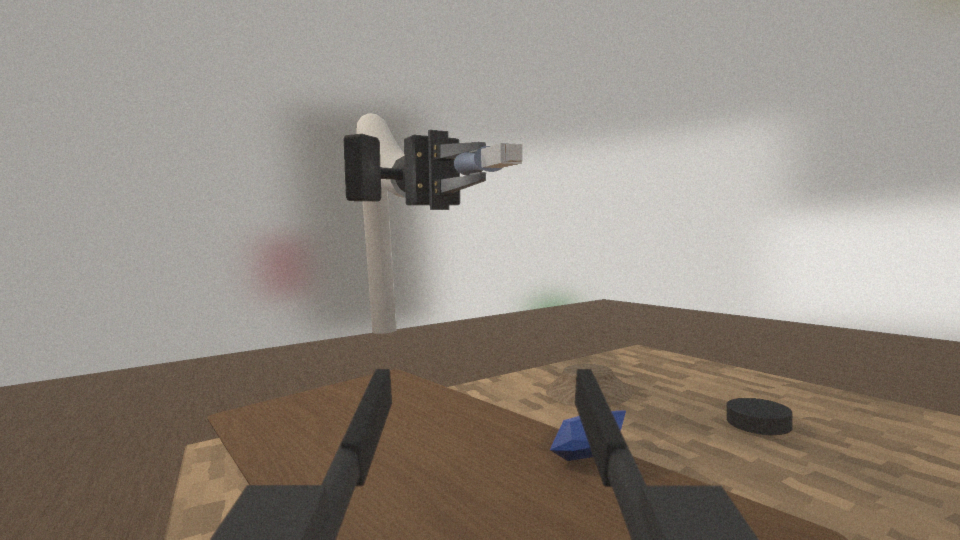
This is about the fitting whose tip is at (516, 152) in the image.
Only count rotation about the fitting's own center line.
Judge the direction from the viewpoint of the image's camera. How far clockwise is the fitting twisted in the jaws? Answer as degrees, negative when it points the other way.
-1
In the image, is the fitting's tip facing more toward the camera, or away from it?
toward
